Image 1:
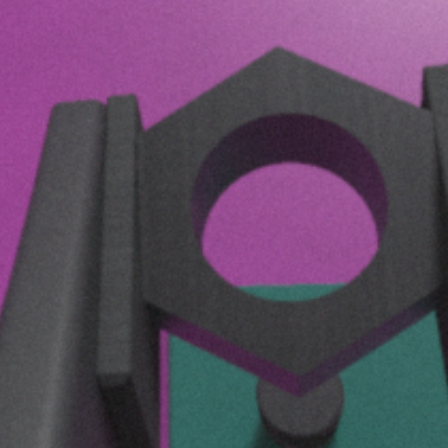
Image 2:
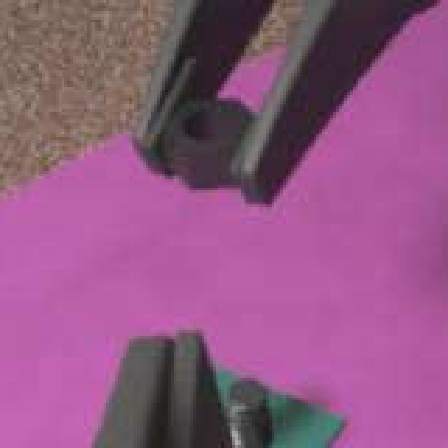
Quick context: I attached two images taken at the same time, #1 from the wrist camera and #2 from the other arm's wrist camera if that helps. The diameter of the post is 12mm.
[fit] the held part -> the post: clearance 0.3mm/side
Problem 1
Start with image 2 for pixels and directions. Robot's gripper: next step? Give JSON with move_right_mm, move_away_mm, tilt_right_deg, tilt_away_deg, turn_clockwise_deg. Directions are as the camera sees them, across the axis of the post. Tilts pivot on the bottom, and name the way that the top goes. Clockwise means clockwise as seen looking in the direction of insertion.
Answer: {"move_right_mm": -0.2, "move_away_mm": 0.0, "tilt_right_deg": 0, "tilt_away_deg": 0, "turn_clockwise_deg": 0}

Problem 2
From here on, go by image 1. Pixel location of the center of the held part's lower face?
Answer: (289,246)

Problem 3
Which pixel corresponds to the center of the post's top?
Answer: (299,393)

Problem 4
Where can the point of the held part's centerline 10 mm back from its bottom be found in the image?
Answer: (288,206)

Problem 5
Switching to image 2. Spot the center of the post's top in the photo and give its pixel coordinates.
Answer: (247,392)

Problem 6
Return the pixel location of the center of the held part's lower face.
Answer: (216,163)

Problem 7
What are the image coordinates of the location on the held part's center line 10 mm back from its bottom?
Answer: (210,125)

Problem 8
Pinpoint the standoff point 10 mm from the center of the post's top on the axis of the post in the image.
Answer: (243,367)

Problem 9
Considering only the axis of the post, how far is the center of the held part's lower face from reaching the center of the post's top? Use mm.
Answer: 76.1 mm

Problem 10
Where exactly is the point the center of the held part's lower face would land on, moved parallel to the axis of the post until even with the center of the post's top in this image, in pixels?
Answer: (247,392)

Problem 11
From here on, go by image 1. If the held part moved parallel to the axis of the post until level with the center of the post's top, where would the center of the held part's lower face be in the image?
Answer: (299,394)
